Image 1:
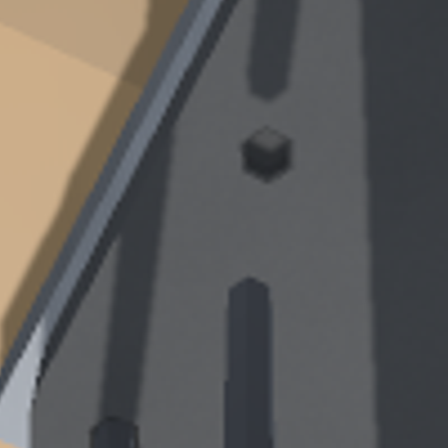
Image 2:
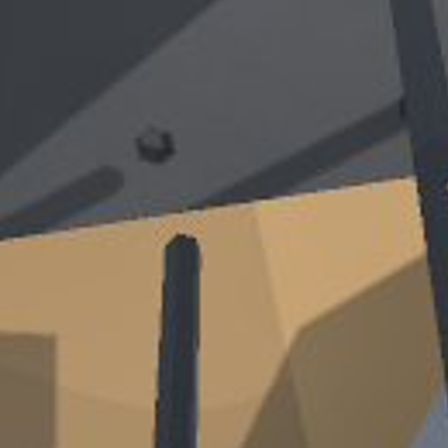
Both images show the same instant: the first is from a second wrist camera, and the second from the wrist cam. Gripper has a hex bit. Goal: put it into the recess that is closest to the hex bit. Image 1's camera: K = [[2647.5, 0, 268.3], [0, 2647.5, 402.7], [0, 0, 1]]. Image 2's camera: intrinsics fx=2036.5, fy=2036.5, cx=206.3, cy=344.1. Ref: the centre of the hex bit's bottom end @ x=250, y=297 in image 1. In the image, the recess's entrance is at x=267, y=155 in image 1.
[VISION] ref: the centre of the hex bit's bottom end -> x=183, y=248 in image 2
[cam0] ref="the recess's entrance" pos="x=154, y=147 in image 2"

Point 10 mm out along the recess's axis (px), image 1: x=269, y=187
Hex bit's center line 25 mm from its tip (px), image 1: x=249, y=423
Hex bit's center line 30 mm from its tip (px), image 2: x=176, y=410
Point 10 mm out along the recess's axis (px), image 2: x=149, y=186
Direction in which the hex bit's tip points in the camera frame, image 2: [0.01, -0.48, 0.88]
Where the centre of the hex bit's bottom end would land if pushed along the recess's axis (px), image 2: x=193, y=138
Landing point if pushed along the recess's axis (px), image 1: x=247, y=201
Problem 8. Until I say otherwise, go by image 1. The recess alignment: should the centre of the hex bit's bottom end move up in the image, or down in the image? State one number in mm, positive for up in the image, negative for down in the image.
4
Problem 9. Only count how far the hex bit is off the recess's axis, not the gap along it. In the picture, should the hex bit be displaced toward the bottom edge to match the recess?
No
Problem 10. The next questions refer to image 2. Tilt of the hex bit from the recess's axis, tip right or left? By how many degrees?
Left, 1°
